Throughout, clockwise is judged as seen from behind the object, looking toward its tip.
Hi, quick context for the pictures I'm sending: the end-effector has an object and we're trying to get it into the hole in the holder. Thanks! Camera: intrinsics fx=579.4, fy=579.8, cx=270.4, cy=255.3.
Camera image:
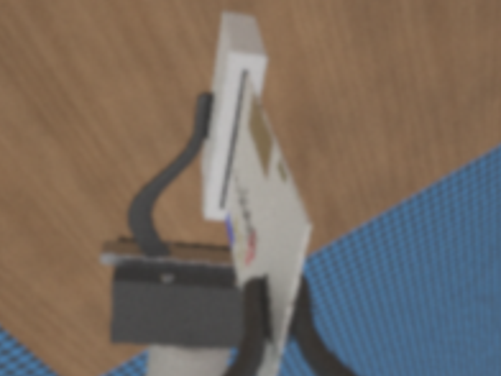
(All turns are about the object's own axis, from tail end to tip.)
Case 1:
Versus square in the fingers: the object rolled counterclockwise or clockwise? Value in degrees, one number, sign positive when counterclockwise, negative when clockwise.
-14
